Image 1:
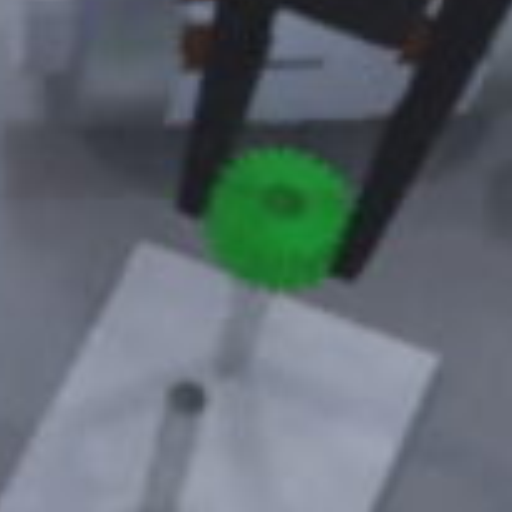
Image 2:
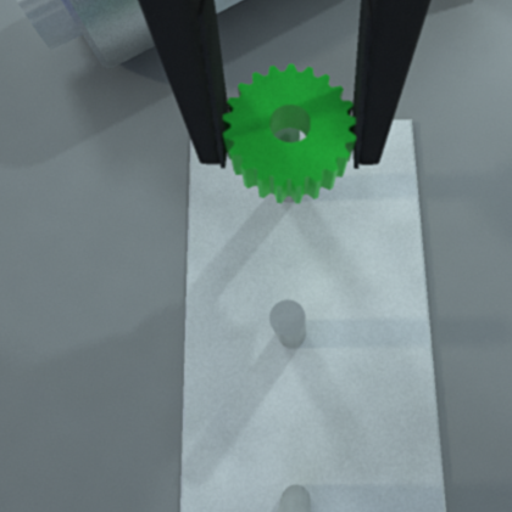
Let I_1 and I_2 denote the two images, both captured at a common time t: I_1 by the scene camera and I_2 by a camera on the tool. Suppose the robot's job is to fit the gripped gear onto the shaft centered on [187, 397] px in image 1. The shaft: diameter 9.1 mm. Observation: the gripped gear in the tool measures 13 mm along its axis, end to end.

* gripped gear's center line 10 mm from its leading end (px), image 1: [280, 210]
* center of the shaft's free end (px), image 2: [287, 317]
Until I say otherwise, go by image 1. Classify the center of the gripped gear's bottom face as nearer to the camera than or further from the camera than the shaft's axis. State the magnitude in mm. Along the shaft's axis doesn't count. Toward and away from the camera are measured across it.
further, 42.1 mm
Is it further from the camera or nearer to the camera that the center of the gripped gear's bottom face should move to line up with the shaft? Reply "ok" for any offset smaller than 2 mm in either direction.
nearer
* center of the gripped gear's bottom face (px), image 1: [270, 238]
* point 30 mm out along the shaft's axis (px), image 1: [209, 313]
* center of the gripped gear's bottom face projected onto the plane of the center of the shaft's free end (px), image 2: [290, 159]
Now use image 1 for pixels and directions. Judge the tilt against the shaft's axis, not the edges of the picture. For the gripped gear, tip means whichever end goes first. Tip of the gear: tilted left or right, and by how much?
Left by 2.2°
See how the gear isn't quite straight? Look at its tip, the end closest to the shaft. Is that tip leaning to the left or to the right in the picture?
Left
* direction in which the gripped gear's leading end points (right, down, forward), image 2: [-0.05, 0.28, 0.96]
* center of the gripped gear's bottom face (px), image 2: [289, 145]
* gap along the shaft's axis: 9.4 mm
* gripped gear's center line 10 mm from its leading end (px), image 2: [290, 128]
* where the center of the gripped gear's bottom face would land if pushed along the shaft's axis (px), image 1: [263, 265]
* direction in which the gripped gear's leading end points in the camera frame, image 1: [-0.08, 0.47, 0.88]
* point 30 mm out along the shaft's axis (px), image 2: [282, 300]
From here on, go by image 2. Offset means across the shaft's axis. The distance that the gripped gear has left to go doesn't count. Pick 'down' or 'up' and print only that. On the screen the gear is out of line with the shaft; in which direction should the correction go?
down
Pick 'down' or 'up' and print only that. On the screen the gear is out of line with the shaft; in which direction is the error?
up
